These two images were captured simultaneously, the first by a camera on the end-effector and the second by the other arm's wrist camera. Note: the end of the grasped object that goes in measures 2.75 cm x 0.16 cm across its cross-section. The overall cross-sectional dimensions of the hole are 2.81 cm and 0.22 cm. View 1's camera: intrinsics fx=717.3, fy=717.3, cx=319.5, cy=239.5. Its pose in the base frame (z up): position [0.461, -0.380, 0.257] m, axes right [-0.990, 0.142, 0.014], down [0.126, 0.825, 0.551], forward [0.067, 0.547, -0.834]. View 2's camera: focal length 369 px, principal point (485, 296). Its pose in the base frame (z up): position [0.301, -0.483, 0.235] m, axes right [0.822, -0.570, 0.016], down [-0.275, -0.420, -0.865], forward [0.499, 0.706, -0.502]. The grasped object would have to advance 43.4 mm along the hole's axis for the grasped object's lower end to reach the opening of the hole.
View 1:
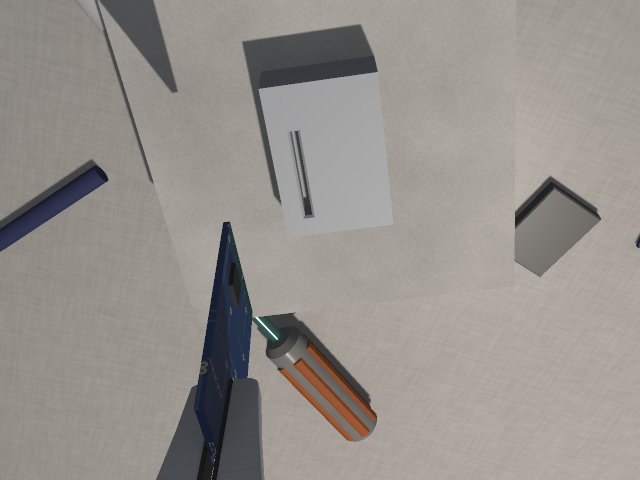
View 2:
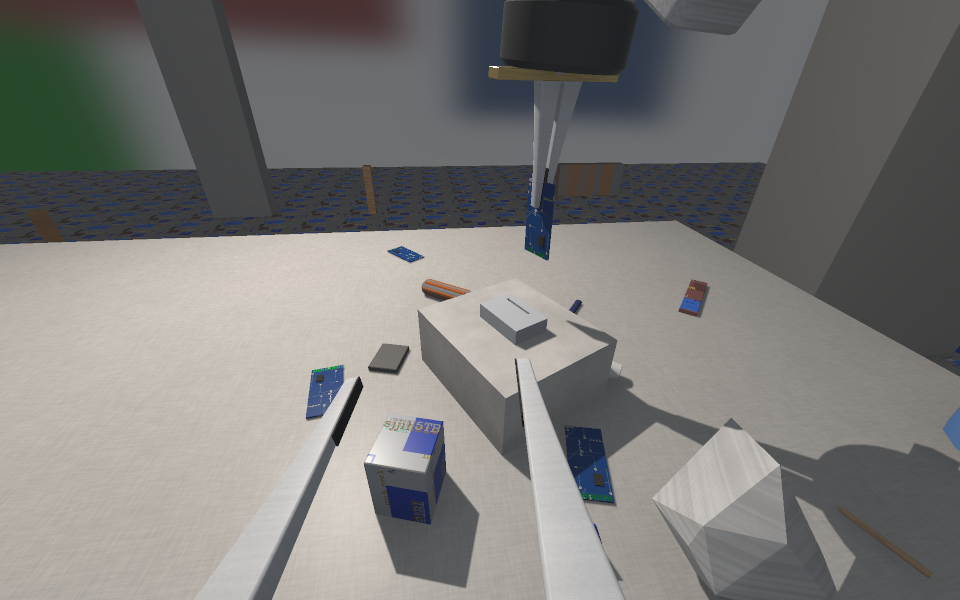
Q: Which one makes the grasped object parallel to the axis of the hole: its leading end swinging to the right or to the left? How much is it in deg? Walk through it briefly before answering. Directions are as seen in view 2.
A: Leading end at (536, 254)
30 mm back along its center line: (538, 218)
If it were straight, that would be at (539, 218)
The difference has a component of 0.5 px to the left
At about 1.31 px/mm, that's 0.5 / 1.31 = 0.4 mm
Its tail end leans asin(0.4 / 30) = 1° that way, so its leading end points to the right
Answer: Left, 1°

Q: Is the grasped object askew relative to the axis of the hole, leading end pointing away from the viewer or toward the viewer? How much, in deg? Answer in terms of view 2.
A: 0°

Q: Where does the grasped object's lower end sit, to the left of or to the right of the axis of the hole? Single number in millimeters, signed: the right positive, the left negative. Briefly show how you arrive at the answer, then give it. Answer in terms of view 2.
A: Leading end at (536, 254), hole at (518, 305)
Gap along the axis ≈ 43.4 mm
Pushed straight in, it lands at (531, 300)
Its miss has a component of 13.1 px to the right
Scale that way ≈ 1.17 px/mm
Offset = 13.1 / 1.17 = 11.2 mm
Answer: 11.2

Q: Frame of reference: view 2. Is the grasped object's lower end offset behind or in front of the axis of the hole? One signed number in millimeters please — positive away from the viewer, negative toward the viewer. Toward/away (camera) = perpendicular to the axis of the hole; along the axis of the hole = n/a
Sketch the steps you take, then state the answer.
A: View 2: leading end at (536, 254), hole at (518, 305)
View 1: leading end at (238, 268), hole at (301, 175)
Let g be the gap along the axis, d the offset away from view 2's camera, and s the offset to the right in view 2
s ≈ 11.2 mm
In view 2 it looks 42.3 mm out along the axis: 0.85 g + 0.52 d - 0.01 s = 42.3
In view 1 it looks -14.9 mm across the axis (right is positive): -0.54 d - 0.84 s = -14.9
Solving: g = 43.7 mm, d = 10.2 mm
Answer: 10.2

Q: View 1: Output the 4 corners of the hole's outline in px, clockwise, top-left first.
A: (289, 132), (297, 131), (312, 215), (305, 216)

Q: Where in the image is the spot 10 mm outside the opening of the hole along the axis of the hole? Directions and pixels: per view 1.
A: (301, 192)

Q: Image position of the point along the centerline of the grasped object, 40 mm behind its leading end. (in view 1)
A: (225, 387)

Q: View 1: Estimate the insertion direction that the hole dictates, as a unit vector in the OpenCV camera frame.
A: [-0.01, -0.55, 0.83]

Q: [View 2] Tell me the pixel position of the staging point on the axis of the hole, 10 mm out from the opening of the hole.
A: (519, 295)

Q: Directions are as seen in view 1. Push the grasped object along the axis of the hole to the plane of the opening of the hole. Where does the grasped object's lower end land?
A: (250, 182)

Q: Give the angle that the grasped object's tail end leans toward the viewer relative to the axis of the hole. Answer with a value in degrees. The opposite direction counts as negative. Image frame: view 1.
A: 0
